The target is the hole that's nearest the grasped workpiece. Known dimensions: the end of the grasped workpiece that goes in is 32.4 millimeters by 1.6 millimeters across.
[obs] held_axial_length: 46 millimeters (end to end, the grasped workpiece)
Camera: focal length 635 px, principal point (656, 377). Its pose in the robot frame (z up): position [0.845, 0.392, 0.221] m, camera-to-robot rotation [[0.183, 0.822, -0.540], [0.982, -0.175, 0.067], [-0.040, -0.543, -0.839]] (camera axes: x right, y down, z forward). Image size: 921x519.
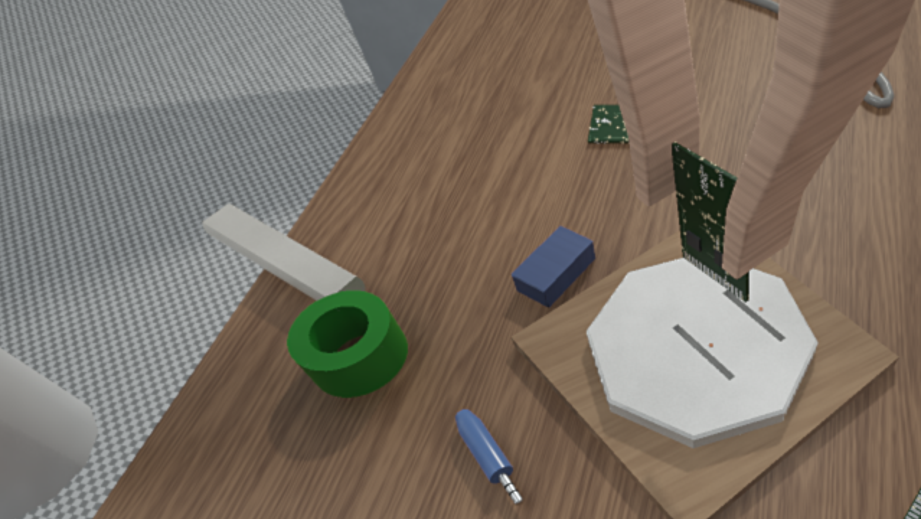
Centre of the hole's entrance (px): (702, 351)
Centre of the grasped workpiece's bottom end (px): (714, 278)
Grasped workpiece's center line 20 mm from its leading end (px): (712, 232)
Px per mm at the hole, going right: 2.5
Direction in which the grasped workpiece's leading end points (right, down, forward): [0.11, 0.62, 0.78]
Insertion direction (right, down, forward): [0.04, 0.54, 0.84]
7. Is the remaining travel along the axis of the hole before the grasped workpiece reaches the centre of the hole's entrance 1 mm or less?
No
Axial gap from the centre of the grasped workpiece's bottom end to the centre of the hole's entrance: 39.2 mm
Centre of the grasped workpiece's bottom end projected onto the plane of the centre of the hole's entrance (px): (710, 344)
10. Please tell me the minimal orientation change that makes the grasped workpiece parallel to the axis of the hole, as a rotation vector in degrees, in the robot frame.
[-3, 6, 0]
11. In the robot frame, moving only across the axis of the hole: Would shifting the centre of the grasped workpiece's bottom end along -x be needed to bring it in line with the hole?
No
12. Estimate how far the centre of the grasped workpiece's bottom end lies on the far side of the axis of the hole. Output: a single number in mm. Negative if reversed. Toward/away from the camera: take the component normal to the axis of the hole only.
3.4
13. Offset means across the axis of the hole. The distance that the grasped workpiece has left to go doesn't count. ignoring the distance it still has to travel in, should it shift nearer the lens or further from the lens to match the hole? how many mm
nearer the lens, 3.4 mm
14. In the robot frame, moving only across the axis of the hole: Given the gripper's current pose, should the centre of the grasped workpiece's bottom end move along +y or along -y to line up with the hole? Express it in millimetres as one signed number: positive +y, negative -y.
-3.9
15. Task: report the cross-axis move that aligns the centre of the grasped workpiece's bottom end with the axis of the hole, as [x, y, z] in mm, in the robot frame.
[2.4, -3.9, 0.0]
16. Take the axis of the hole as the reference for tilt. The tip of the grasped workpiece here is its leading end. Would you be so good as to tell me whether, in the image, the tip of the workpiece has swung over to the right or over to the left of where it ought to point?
It has swung 5° over to the right.
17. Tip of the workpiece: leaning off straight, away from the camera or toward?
Toward
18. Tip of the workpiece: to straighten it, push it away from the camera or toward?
Away
